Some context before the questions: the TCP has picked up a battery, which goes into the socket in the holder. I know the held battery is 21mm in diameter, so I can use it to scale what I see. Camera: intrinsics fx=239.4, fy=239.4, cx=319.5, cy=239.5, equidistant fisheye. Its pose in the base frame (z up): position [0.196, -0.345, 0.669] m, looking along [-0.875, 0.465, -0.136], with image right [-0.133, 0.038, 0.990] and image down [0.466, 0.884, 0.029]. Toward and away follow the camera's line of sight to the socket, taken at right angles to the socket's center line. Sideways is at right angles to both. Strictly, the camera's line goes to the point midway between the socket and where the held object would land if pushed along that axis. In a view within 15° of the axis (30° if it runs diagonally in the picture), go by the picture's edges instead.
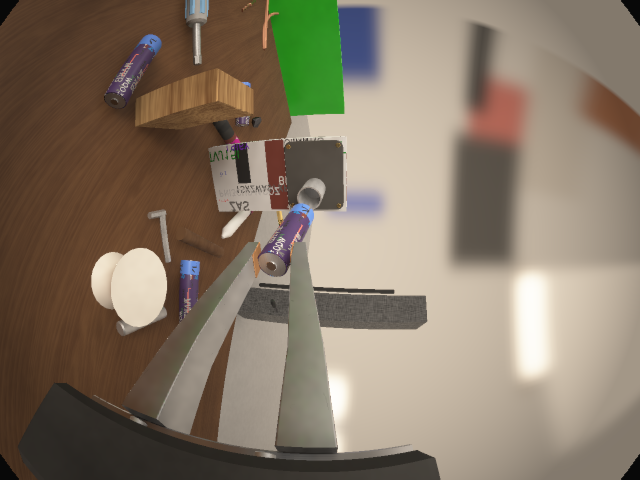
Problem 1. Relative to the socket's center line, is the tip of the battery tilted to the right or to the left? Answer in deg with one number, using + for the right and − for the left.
2
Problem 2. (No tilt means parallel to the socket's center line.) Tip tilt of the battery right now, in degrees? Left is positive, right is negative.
-2°
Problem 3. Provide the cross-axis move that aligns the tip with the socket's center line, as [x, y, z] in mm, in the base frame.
[0.0, -3.7, 0.1]
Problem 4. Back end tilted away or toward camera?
away
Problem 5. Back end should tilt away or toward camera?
toward
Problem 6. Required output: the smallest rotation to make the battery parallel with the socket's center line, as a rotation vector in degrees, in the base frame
[0, -5, -6]
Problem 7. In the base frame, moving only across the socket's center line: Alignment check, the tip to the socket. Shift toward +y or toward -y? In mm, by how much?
-y, 4 mm
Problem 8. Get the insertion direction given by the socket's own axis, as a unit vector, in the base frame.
[-1.00, 0.00, 0.00]
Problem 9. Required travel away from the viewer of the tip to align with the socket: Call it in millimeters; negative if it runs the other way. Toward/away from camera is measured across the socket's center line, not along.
-3
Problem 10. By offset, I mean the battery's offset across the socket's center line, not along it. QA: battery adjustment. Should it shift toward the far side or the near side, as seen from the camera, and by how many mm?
Near side, 3 mm
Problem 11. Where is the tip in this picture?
x=302, y=214
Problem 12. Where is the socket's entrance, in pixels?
x=309, y=198
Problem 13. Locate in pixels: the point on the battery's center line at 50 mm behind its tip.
x=282, y=247
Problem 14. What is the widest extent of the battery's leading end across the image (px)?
24 px
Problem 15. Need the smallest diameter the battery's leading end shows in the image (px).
20 px
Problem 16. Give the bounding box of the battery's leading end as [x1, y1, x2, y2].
[291, 203, 314, 224]
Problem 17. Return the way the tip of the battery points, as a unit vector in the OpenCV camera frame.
[0.22, -0.55, 0.81]
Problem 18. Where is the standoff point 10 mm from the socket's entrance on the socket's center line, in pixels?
x=307, y=201
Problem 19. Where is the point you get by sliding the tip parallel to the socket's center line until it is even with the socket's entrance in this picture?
x=309, y=202
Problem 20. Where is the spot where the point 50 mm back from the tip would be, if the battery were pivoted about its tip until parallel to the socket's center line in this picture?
x=288, y=241
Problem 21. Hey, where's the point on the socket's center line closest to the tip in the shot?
x=302, y=210
